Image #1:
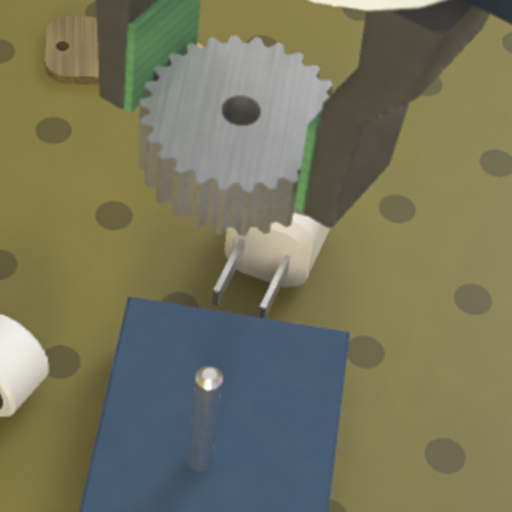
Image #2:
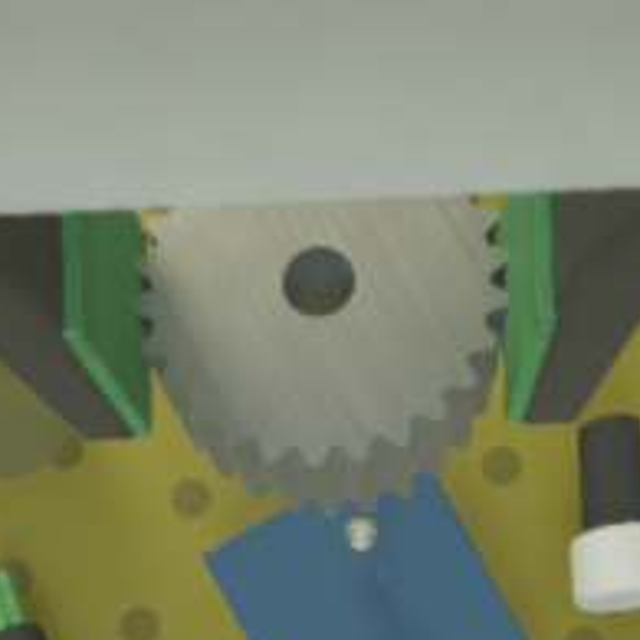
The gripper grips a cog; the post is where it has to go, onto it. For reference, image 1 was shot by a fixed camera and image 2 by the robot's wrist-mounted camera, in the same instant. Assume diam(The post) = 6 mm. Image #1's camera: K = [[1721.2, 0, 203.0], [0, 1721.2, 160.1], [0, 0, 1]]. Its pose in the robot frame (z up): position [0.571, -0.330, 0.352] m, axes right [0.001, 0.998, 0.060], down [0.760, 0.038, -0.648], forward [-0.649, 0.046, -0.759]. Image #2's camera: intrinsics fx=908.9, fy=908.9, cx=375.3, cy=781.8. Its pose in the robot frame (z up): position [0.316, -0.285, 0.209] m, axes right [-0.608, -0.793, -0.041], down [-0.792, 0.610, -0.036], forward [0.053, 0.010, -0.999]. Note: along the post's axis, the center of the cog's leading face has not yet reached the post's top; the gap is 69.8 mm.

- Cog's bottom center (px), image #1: (236, 156)
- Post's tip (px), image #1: (209, 374)
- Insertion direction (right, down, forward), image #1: [-0.06, 0.65, 0.76]
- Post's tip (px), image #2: (360, 531)
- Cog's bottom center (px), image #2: (333, 355)
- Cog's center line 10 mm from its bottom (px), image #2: (322, 302)
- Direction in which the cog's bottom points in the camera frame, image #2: [0.06, 0.07, 1.00]
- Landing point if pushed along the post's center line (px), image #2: (365, 542)
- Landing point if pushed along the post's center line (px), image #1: (212, 365)

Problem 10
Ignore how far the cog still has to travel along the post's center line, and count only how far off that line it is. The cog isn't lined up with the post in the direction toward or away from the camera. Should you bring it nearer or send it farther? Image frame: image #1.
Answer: Nearer

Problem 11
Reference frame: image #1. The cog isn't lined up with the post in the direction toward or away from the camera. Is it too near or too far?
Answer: Too far

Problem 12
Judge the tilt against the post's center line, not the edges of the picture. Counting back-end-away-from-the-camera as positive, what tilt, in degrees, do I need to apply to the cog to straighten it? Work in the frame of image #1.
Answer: 2 degrees

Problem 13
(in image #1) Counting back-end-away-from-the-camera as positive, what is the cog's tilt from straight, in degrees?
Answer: -2 degrees

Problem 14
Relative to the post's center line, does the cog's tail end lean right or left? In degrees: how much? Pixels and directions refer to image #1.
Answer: 0°

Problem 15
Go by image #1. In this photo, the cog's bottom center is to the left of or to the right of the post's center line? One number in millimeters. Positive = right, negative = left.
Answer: 0
